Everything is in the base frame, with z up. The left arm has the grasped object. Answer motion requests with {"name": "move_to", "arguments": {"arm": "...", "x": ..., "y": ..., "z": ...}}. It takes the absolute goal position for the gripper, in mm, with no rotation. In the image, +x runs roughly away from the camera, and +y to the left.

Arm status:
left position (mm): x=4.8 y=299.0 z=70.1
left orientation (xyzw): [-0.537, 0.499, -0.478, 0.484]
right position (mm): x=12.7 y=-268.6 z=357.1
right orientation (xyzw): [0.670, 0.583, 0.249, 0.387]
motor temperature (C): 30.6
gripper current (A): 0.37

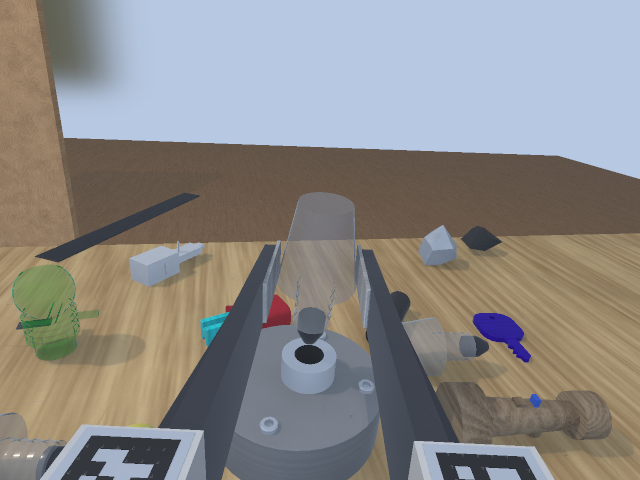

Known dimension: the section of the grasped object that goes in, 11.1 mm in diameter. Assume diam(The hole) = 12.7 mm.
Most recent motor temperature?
30.6 C
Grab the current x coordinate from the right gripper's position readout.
12.7 mm
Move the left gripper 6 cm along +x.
{"name": "move_to", "arguments": {"arm": "left", "x": 64.8, "y": 299.0, "z": 70.1}}
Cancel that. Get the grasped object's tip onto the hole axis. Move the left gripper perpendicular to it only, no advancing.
{"name": "move_to", "arguments": {"arm": "left", "x": 6.3, "y": 298.5, "z": 70.1}}
